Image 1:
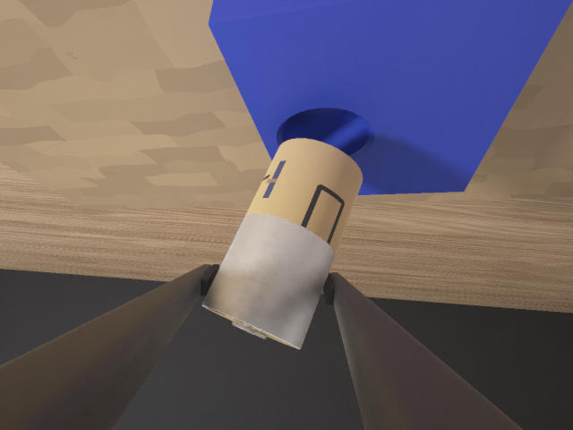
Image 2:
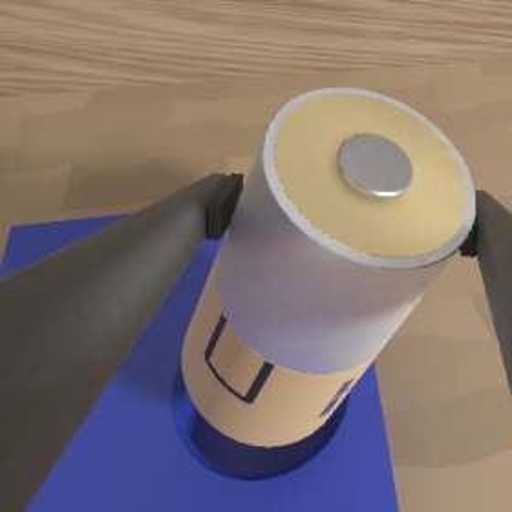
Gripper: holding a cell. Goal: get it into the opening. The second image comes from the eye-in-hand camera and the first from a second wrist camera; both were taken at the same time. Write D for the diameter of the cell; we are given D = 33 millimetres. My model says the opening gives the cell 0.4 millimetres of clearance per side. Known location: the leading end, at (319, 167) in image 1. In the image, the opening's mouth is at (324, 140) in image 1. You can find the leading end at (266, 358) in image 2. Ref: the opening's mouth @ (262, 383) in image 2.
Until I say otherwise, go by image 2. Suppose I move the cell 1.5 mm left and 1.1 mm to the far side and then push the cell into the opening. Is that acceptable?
Not yet. Swing the cell's rear end 18° left and 5° to the far side, pivoting on its leading end. Then make that move, and slide it straight in.
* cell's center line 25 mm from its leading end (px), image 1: (294, 226)
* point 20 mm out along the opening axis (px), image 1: (323, 186)
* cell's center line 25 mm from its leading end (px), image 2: (302, 294)
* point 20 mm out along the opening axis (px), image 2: (254, 334)
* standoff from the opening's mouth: 12.3 mm
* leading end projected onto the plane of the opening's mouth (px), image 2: (270, 387)
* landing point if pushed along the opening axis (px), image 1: (320, 139)
